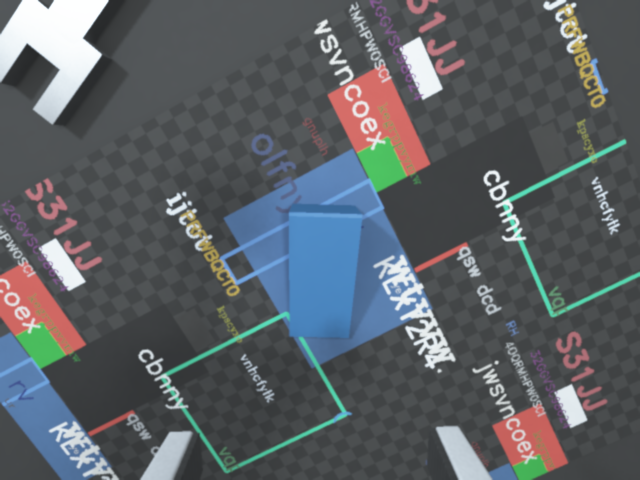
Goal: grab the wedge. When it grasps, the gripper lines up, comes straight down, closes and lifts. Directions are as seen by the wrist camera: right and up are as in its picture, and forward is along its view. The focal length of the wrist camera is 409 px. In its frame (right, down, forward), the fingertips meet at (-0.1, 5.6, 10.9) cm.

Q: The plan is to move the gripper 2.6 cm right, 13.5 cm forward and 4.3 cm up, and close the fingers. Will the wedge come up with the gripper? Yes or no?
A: No
